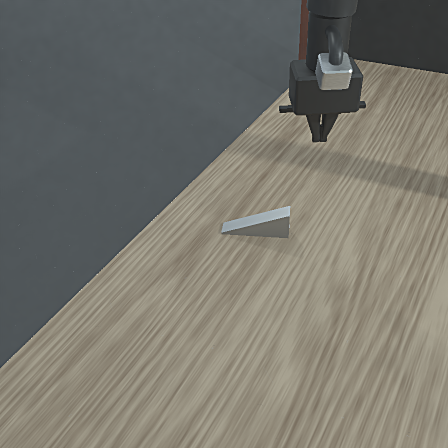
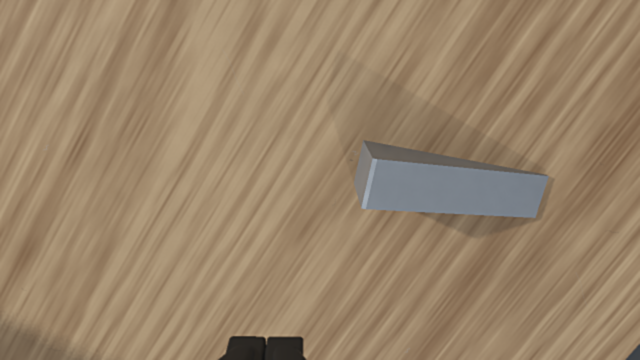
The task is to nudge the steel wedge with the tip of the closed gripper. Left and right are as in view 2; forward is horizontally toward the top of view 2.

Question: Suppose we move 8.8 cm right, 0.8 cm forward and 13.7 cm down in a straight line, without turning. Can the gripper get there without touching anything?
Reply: No.
